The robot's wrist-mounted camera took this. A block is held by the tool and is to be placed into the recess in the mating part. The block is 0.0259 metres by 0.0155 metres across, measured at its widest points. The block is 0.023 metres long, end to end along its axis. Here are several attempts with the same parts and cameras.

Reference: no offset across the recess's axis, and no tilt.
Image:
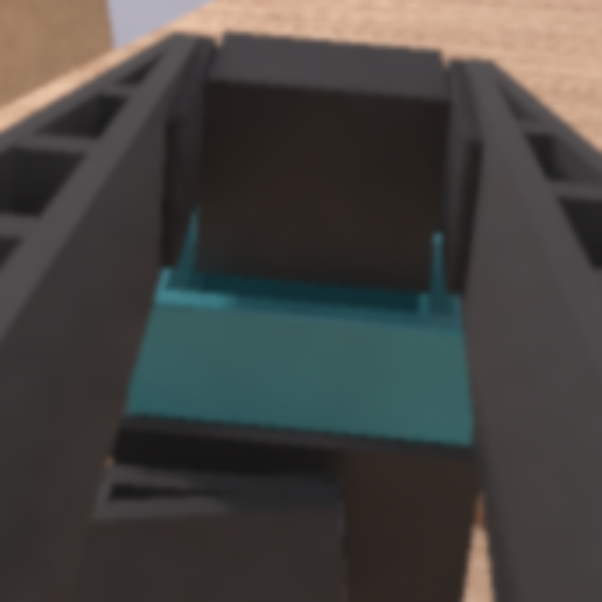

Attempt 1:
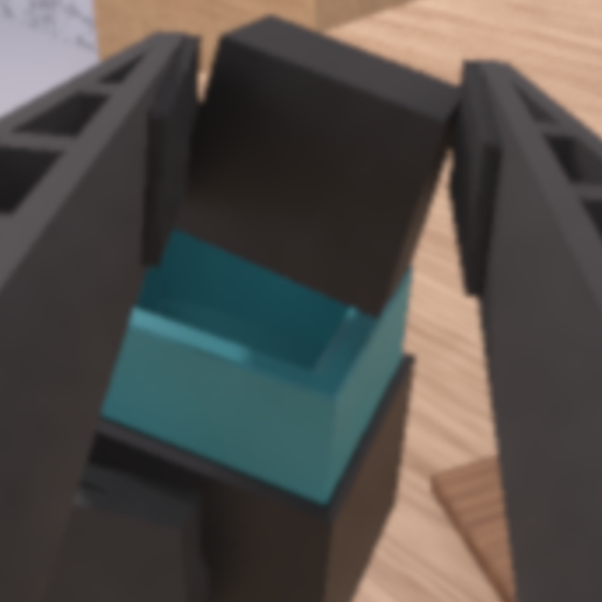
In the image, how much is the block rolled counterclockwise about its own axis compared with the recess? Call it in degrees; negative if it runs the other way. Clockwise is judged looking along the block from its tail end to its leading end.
3
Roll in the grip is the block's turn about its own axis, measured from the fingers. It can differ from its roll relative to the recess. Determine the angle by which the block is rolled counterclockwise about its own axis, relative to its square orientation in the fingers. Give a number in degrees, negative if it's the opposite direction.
-16
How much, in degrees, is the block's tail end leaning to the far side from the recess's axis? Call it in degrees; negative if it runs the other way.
8

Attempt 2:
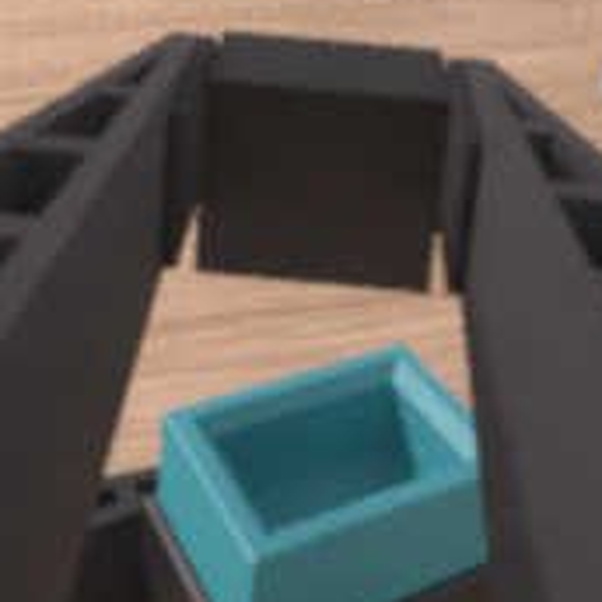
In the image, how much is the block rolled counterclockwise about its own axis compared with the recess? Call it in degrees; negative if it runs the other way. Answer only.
-32
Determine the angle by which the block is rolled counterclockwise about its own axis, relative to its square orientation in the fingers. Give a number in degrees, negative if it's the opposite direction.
0
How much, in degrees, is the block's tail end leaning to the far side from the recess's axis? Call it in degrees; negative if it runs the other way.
0

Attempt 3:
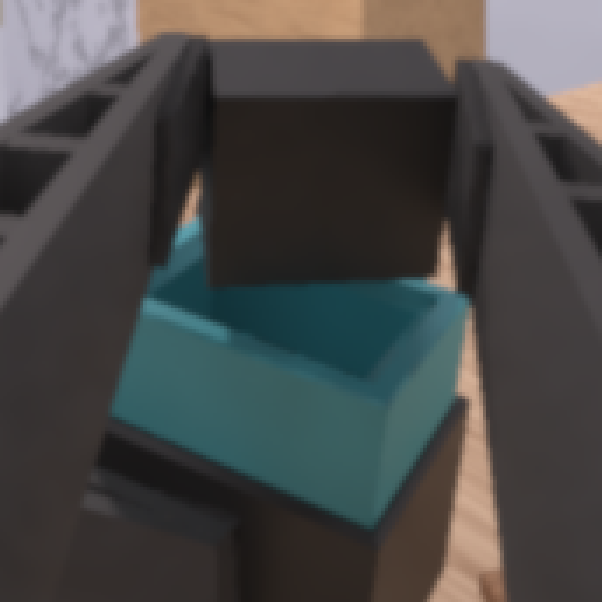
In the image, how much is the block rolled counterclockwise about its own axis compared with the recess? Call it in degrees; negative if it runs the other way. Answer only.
36
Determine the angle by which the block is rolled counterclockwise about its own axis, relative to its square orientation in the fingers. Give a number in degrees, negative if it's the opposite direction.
12
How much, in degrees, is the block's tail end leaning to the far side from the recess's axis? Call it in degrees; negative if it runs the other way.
-7

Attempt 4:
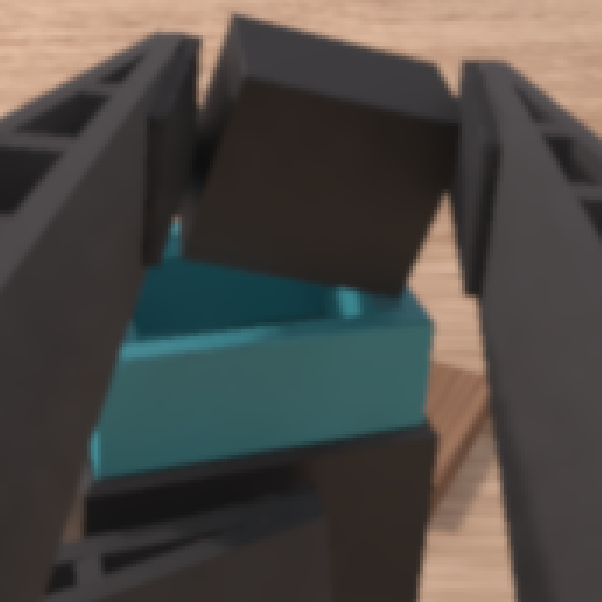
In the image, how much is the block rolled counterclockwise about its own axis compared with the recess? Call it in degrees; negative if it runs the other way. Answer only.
-8
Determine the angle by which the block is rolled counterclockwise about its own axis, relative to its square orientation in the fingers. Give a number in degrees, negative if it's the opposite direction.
12
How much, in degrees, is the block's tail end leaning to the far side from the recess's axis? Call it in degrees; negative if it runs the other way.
-4

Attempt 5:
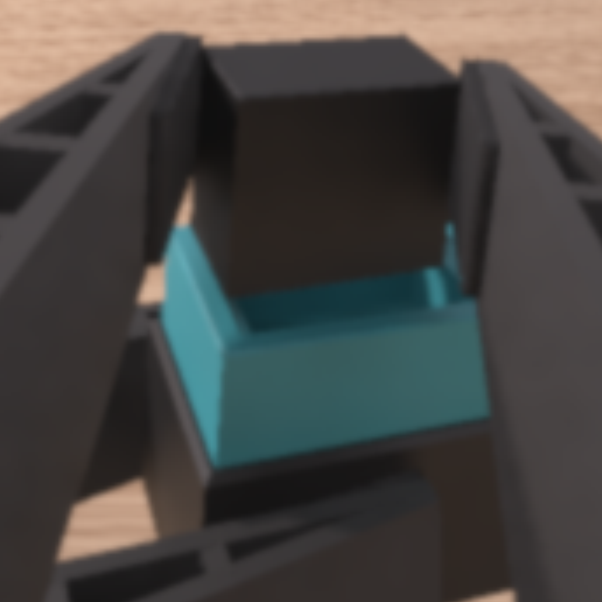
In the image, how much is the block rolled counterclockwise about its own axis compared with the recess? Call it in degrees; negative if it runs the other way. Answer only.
1
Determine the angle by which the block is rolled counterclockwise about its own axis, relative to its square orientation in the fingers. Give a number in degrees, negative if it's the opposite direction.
23
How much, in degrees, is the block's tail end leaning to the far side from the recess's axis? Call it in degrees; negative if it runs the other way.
0
